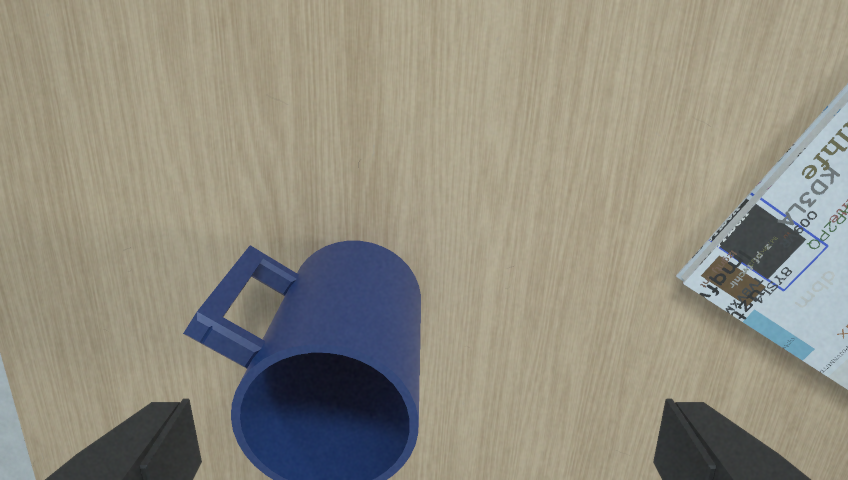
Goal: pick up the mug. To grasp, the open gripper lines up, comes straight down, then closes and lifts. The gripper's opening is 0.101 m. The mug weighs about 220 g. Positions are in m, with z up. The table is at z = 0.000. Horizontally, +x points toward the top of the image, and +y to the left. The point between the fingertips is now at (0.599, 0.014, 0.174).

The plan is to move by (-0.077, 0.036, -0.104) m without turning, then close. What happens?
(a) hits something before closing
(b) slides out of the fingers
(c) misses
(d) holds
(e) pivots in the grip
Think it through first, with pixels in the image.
Open fingertips: (234, 406) and (458, 406)
Their height above the table: 0.069 m
Way in: clear.
The fingers overlap it by 0.032 m from their tips.
Width at the pads: 0.069 m
Once gripped, the pads press on it about 10° from head-on.
Weight: about 220 g
Center of mass: (334, 337), 0.022 m horizontally from the middle of where it's gripped
The pads can hold that.
Answer: d

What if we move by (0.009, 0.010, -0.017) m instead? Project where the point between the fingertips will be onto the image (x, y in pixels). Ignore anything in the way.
(387, 353)

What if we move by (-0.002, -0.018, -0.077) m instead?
(478, 283)

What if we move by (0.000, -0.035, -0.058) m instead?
(537, 303)

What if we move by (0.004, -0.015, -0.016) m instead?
(487, 369)

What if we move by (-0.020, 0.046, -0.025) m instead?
(259, 424)

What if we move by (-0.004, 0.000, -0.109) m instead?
(426, 252)

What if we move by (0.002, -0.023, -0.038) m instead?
(508, 331)
